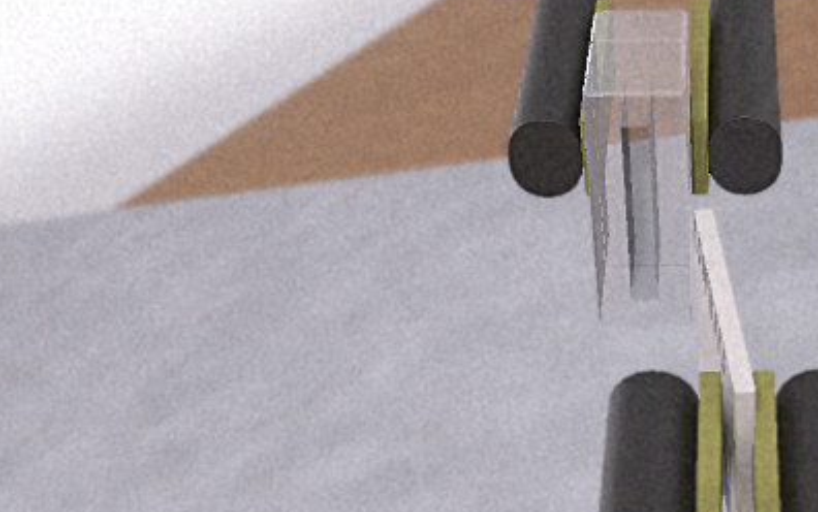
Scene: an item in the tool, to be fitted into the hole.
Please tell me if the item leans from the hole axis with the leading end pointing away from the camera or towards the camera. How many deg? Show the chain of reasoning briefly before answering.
If it were straight, the item would be seen about 34° from end-on
It's seen about 38° from end-on
Its rear end leans 38 - 34 = 4° away from the camera, so its leading end points towards the camera
So: towards, 4°
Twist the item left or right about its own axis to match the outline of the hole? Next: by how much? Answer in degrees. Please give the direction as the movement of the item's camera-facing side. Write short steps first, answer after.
Across its leading end, its midline runs from (696, 293) to (713, 291)
Matched to the hole, that would run from (696, 293) to (713, 291)
So it's rolled about 0°
So: 0°
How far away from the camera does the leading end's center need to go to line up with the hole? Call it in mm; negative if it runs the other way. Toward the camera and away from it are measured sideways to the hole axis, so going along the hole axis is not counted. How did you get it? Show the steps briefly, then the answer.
Leading end at (704, 292), hole at (639, 216)
Gap along the axis ≈ 15.7 mm
Pushed straight in, it lands at (705, 222)
Its miss has a component of 2.8 px away from the camera
Scale that way ≈ 6.81 px/mm
Offset = 2.8 / 6.81 = 0.4 mm
So: -0.4
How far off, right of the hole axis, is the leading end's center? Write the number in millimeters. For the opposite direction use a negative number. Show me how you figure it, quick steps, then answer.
Leading end at (704, 292), hole at (639, 216)
Gap along the axis ≈ 15.7 mm
Pushed straight in, it lands at (705, 222)
Its miss has a component of 66.3 px right
Scale that way ≈ 7.9 px/mm
Offset = 66.3 / 7.9 = 8.4 mm
So: 8.4
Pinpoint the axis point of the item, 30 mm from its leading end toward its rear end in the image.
(742, 464)
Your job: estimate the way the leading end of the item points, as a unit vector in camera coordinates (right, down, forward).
[-0.14, -0.69, 0.72]
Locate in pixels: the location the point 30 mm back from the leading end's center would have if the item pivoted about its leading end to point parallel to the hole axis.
(702, 453)
